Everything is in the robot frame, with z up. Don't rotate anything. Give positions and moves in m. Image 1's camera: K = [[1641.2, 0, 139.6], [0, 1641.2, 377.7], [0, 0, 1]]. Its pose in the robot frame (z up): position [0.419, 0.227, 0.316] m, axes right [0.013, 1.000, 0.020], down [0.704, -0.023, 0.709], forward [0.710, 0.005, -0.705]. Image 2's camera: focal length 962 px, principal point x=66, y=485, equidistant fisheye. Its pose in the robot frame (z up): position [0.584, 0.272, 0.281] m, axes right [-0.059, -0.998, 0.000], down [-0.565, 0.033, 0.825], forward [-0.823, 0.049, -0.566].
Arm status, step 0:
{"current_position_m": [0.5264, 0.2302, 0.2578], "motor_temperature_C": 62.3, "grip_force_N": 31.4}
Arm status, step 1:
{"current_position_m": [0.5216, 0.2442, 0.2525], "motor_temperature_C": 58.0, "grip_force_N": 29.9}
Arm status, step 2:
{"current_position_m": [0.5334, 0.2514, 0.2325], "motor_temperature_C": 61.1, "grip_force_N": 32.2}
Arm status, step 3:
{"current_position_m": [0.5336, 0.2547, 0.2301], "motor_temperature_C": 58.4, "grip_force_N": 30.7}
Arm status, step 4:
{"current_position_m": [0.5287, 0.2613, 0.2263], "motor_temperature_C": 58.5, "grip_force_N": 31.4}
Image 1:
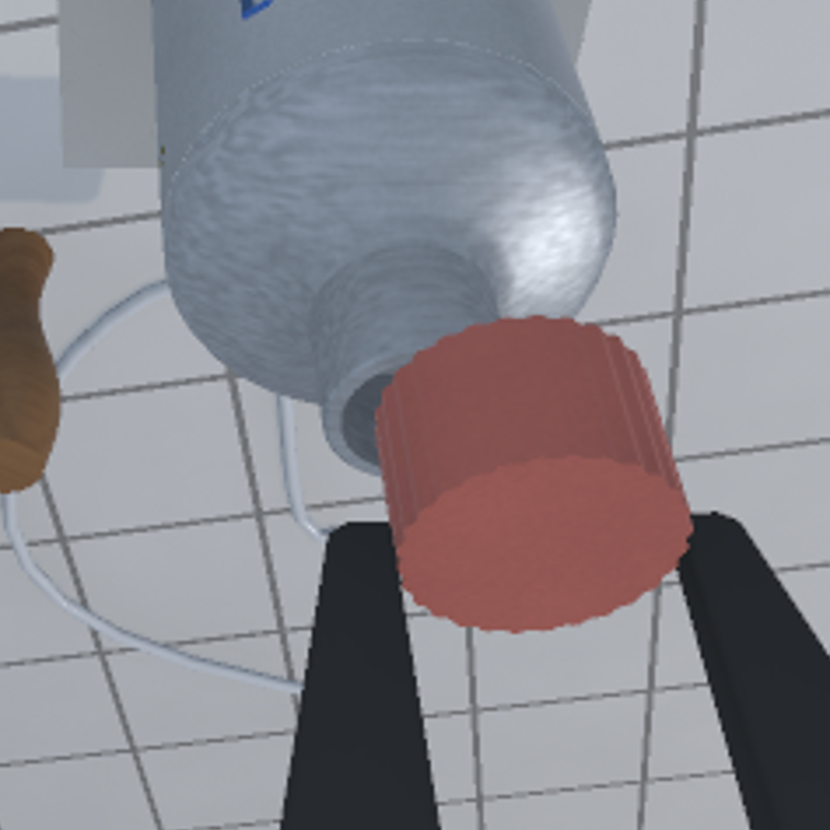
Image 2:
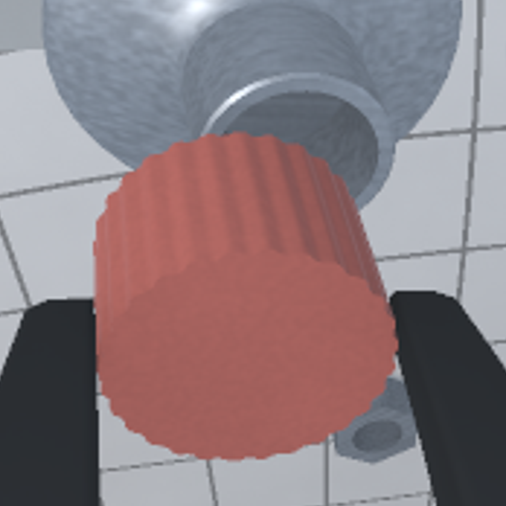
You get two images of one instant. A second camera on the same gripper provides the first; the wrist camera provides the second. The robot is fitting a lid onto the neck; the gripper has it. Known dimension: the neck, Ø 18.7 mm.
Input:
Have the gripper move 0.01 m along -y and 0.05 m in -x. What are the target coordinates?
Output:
[0.4787, 0.2513, 0.2263]
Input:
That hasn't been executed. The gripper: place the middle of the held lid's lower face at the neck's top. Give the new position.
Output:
[0.5345, 0.2546, 0.2214]
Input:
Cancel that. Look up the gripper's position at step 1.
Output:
[0.5216, 0.2442, 0.2525]
